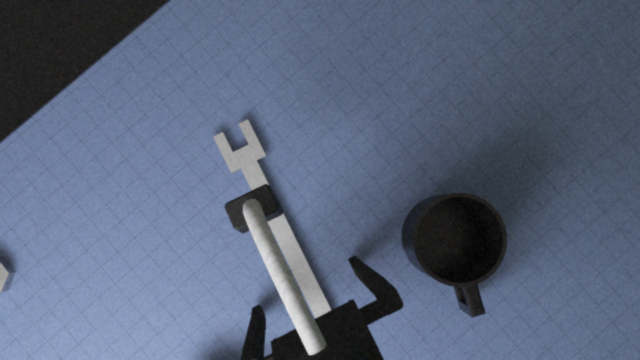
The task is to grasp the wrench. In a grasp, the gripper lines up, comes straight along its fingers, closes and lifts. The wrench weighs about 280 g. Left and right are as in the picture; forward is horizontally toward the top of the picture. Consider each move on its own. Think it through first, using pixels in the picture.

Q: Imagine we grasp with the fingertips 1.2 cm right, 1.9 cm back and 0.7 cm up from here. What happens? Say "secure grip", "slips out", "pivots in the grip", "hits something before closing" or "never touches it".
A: Open fingertips: [275, 332] and [364, 287]
Their height above the table: 1.6 cm
Way in: clear.
Between the pads: nothing. They close 0.5 cm short of it.
Answer: never touches it

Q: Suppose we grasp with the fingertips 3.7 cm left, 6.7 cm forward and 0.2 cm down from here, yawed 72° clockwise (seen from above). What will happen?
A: Open fingertips: [232, 180] and [301, 249]
Their height above the table: 0.7 cm
Way in: a finger hits the wrench at [301, 260].
Answer: A finger hits the wrench on the way in.

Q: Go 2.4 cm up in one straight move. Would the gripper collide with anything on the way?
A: Path of the gripper's tip: [306, 287] to [306, 290]
Height above the table: 0.9 cm to 3.3 cm
Nothing is in the way.
Answer: No
